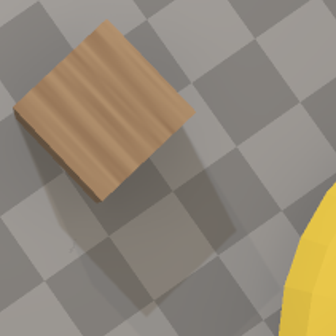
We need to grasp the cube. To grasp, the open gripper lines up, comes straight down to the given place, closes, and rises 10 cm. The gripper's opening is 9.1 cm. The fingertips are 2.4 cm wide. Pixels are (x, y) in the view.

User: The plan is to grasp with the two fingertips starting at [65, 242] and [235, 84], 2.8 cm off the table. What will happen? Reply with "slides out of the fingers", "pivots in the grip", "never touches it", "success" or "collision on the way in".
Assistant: success
